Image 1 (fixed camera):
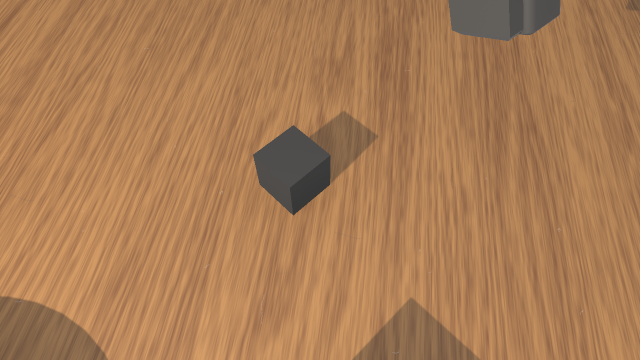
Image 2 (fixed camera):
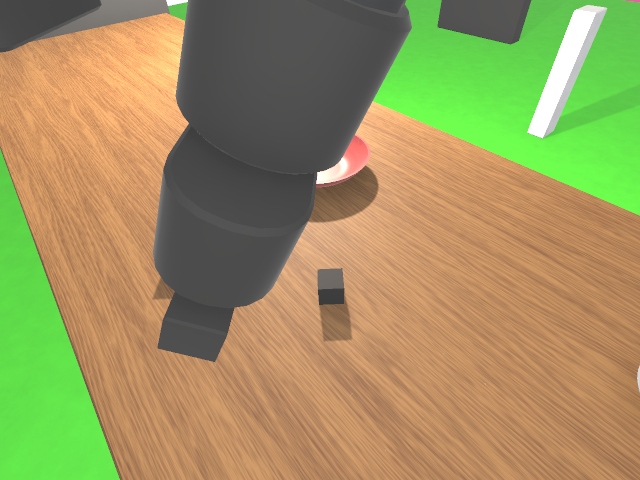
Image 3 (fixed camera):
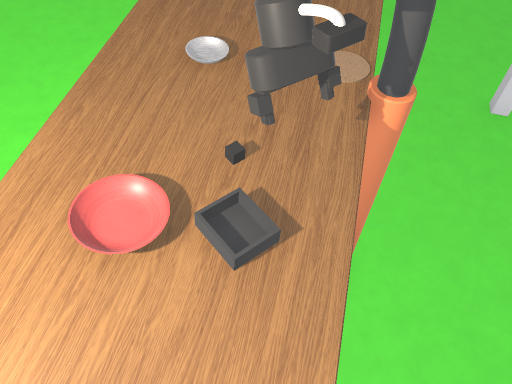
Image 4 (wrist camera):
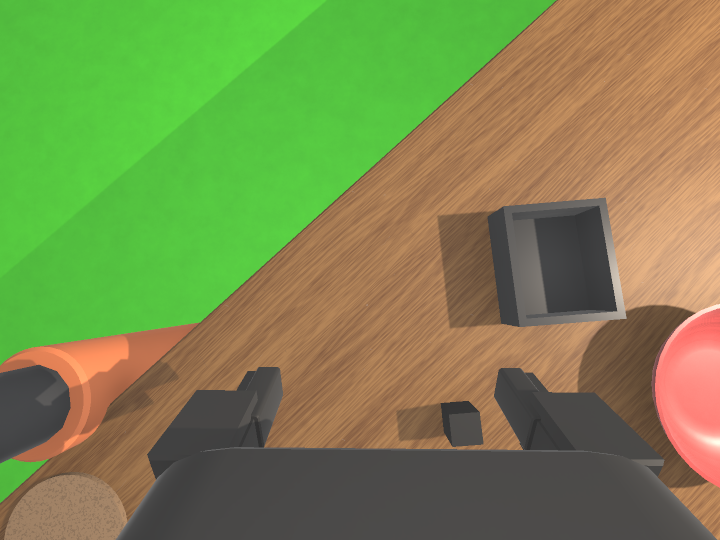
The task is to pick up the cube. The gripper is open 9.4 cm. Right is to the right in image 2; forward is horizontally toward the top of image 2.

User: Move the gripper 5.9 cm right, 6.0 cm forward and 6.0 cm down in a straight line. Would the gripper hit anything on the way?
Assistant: No
